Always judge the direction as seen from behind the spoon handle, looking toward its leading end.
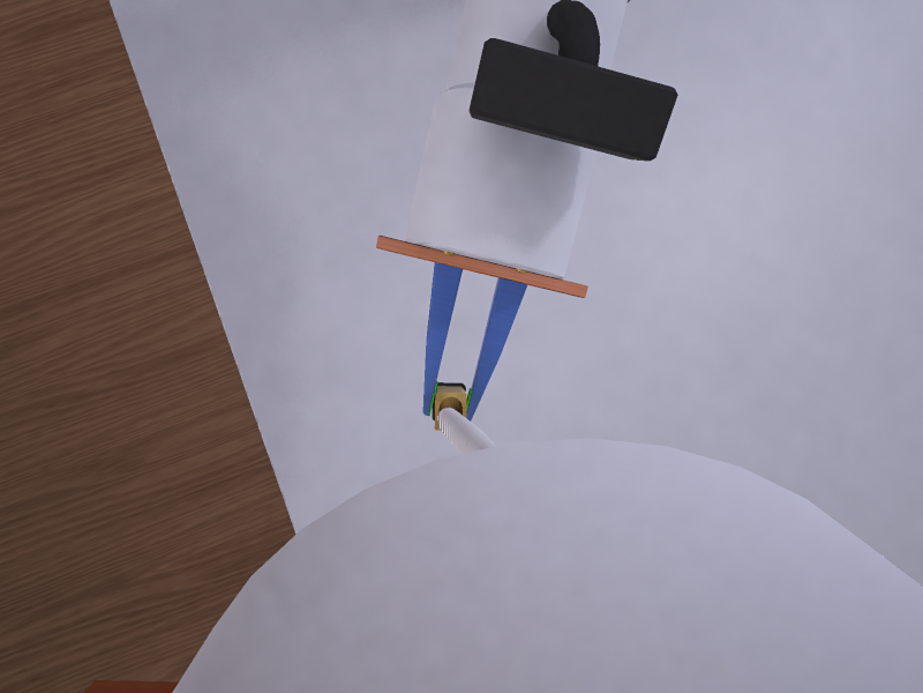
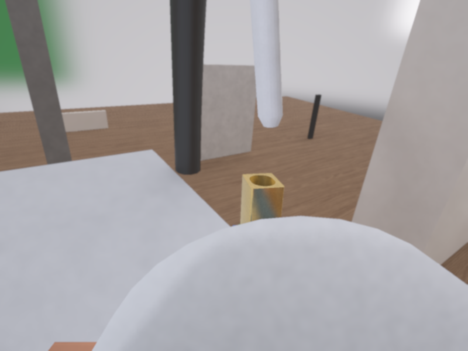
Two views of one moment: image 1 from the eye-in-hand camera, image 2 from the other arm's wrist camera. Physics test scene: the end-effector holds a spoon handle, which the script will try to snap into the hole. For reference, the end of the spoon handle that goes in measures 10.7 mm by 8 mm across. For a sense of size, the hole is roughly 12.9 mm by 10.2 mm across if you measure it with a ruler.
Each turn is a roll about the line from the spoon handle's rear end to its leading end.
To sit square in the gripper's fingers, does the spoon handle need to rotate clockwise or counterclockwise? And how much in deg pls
Clockwise, 14 degrees
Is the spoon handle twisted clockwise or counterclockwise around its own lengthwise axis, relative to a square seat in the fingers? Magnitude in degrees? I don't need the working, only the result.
Counterclockwise, 14 degrees
